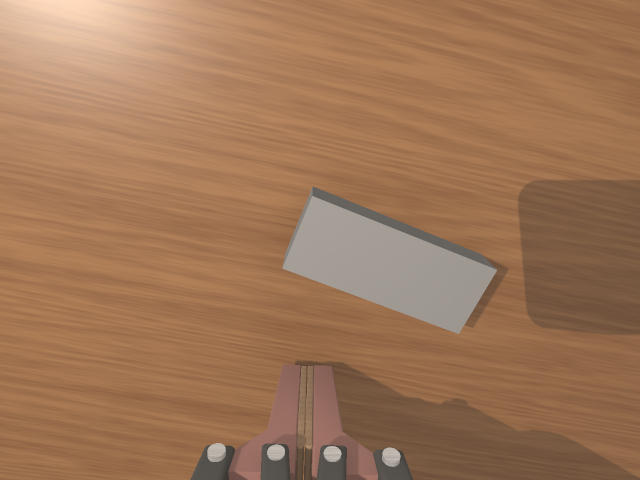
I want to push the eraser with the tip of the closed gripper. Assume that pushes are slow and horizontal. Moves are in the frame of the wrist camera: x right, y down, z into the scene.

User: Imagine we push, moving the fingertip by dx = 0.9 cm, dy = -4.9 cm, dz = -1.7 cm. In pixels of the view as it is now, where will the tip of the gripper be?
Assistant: (334, 242)

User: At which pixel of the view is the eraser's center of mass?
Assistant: (386, 260)

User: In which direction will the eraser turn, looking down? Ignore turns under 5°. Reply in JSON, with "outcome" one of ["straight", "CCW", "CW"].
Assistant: {"outcome": "CW"}
